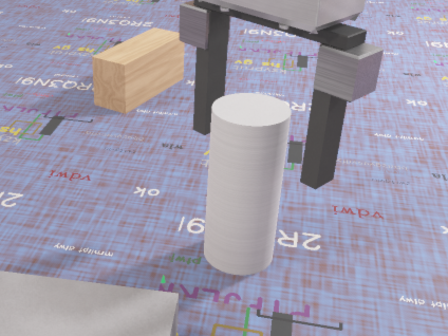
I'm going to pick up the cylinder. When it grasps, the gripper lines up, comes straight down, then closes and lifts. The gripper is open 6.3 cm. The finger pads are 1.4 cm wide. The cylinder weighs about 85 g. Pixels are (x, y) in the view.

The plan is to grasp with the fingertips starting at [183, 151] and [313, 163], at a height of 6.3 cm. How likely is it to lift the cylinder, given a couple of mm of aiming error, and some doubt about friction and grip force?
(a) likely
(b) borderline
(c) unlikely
a
